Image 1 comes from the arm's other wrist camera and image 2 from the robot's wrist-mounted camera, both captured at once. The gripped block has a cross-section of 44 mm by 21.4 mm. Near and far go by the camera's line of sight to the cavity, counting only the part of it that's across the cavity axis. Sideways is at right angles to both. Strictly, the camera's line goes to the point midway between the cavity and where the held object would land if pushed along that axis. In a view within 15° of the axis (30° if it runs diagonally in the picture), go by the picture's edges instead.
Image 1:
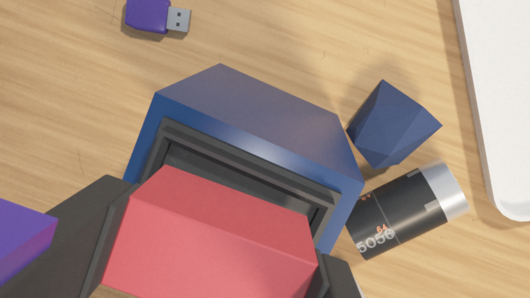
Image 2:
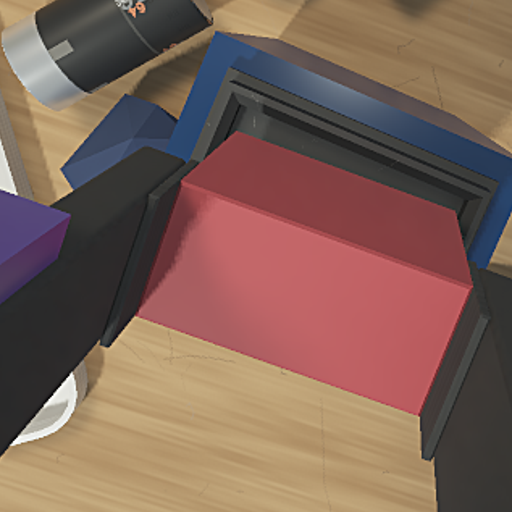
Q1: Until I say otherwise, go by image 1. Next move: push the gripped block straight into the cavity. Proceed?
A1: No. Tilt the gripped block's back end 6° away from the camera, pivoting on its leading end. Twist it 3° clockwise, as seen from its back end. Then push it straight in.
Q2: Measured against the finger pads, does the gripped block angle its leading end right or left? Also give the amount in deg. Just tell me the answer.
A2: 0°
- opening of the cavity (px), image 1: (226, 216)
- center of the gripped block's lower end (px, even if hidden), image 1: (224, 223)
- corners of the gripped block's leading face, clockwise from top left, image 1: (166, 165), (304, 216), (279, 278), (144, 229)
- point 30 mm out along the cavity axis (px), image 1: (209, 260)
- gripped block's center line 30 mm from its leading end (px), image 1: (212, 260)
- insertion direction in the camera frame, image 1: [0.07, -0.23, 0.97]
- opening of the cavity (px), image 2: (328, 216)
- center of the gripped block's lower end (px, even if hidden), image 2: (327, 221)
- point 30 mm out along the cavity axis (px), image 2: (321, 256)
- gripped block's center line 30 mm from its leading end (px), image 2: (309, 280)
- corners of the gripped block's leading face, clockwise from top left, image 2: (238, 133), (452, 211), (413, 307), (204, 231)
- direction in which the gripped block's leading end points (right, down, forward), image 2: [0.01, -0.15, 0.99]
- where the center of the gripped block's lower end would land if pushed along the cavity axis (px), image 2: (328, 216)
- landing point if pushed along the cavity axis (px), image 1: (226, 216)
